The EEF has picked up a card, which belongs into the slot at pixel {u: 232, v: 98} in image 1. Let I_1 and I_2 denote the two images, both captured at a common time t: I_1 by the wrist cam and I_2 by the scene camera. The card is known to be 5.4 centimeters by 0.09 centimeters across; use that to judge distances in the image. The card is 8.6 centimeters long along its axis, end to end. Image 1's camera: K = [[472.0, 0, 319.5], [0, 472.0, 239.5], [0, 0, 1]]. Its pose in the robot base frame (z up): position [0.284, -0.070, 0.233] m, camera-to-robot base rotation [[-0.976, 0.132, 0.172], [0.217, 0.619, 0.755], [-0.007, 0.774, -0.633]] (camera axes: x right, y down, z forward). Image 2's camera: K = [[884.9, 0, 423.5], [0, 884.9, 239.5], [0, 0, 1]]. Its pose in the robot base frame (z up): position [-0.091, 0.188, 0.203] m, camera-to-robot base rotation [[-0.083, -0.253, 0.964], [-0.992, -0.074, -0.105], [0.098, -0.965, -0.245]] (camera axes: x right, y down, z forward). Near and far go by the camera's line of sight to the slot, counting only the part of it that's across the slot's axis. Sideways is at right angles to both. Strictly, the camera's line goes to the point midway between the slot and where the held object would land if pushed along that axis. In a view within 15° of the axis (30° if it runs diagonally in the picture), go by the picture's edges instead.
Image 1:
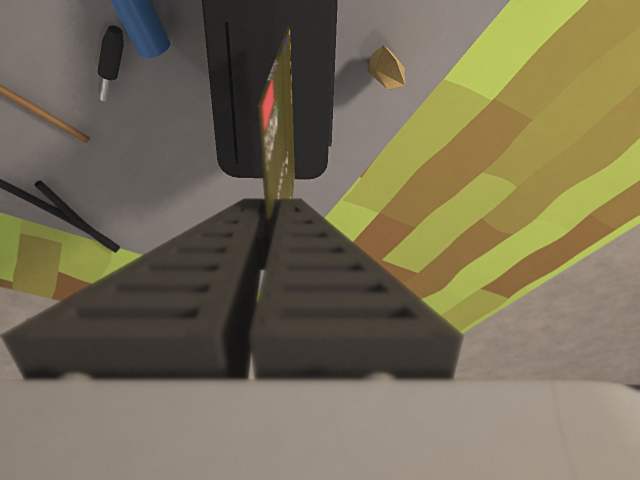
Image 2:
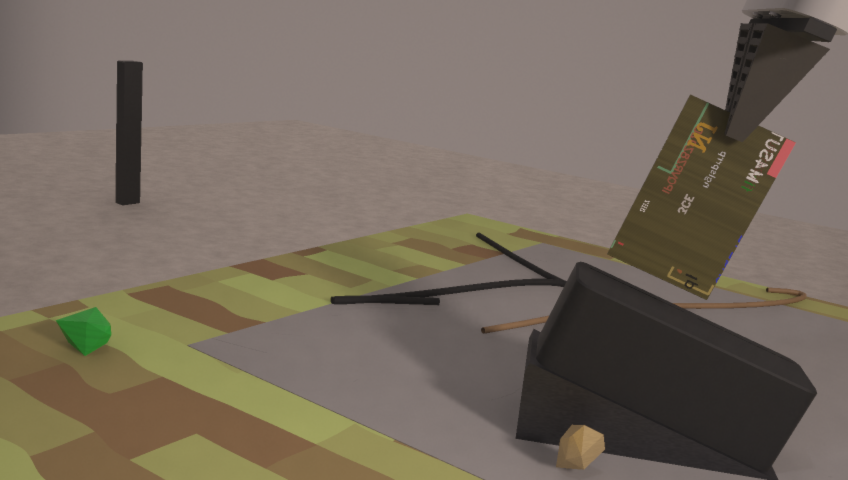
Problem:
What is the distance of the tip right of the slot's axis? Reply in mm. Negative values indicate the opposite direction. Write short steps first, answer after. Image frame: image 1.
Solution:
Tip at [291, 108], slot at [232, 98]
Gap along the axis ≈ 15.6 mm
Pushed straight in, it lands at [293, 96]
Its miss has a component of 57.2 px right
Scale that way ≈ 2.65 px/mm
Offset = 57.2 / 2.65 = 21.6 mm
=> 21.6
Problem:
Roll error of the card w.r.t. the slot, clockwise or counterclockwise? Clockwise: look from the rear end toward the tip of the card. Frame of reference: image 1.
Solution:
Counterclockwise
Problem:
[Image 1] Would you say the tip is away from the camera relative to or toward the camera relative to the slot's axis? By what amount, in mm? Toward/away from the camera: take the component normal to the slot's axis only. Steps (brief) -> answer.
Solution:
Image 1: tip at [291, 108], slot at [232, 98]
Image 2: tip at [656, 277], slot at [636, 289]
Let g be the gap along the axis, d the offset away from image 1's camera, and s the offset to the right in image 1
s ≈ 21.6 mm
In image 1 it looks -7.8 mm out along the axis: 0.32 g + 0.93 d - 0.16 s = -7.8
In image 2 it looks 10.1 mm out along the axis: 0.98 g + 0.04 d - 0.22 s = 10.1
Solving: g = 15.6 mm, d = -10.0 mm
=> Toward, 10.0 mm
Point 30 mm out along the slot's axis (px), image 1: [218, 124]
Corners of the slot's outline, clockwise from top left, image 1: [225, 25], [228, 25], [238, 161], [235, 161]
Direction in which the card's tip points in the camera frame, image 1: [0.00, -0.54, 0.84]
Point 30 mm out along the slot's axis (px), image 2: [662, 239]
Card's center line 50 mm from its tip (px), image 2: [705, 186]
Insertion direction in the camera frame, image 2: [-0.40, 0.88, 0.27]
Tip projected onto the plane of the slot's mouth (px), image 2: [642, 304]
